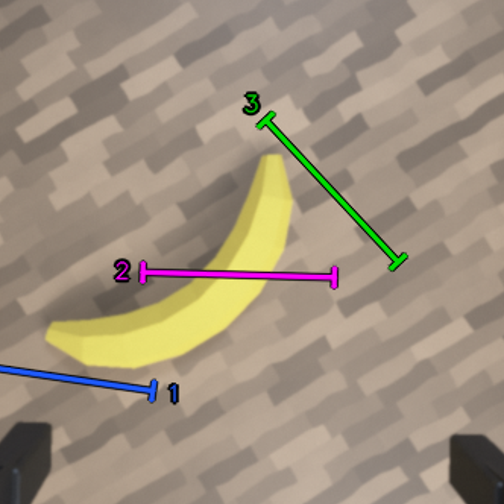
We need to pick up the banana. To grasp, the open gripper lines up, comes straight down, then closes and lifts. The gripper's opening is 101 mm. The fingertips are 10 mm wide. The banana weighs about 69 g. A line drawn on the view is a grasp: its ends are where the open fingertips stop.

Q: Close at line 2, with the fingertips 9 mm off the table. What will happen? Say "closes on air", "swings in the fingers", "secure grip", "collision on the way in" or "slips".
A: secure grip
